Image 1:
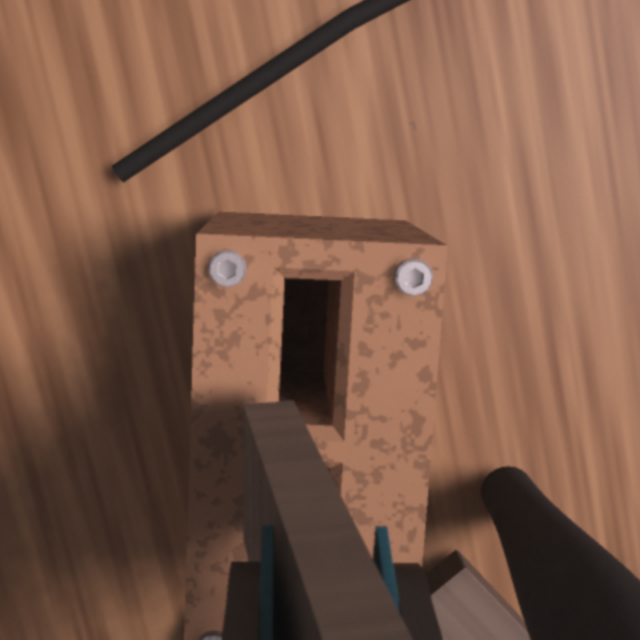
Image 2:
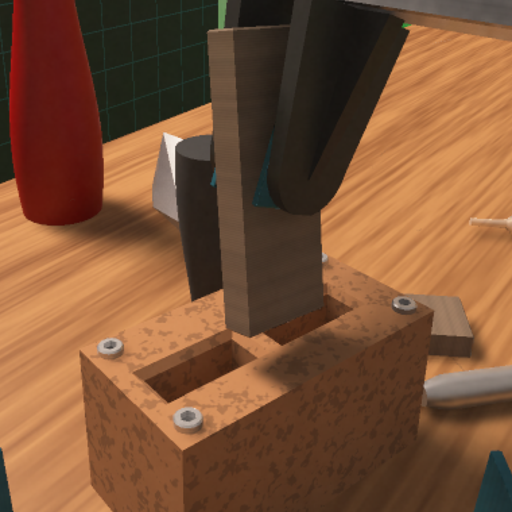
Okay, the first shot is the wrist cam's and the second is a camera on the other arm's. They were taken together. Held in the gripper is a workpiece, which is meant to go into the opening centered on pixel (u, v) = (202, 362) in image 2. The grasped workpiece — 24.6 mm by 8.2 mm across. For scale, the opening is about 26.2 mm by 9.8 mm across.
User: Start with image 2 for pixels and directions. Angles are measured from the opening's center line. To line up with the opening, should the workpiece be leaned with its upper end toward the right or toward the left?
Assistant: Its upper end should be leaned toward the right.
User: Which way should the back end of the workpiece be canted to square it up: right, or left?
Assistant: It should be canted right.
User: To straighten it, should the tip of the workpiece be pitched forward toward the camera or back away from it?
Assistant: The tip should be pitched back away from the camera.
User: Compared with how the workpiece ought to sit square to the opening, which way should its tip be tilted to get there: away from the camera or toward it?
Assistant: Away from the camera
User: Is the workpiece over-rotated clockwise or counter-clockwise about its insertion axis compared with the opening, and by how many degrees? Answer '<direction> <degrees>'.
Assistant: counter-clockwise 3
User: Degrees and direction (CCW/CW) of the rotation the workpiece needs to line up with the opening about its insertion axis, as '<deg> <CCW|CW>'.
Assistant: 3 CW
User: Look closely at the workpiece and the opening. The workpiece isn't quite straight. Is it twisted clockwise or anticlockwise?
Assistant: anticlockwise
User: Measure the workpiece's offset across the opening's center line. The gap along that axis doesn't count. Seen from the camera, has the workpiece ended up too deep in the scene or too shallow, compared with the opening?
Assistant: Too deep
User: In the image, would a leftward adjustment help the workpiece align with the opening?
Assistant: Yes
